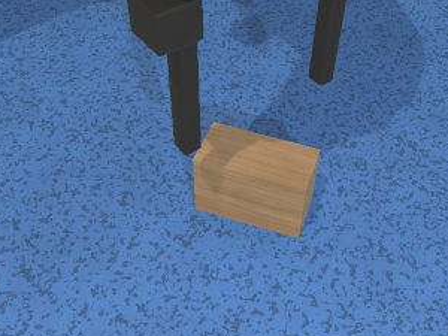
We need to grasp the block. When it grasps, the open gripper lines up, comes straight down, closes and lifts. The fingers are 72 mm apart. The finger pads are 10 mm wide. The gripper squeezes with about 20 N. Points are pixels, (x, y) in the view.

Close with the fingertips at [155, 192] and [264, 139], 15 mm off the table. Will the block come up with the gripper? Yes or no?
No
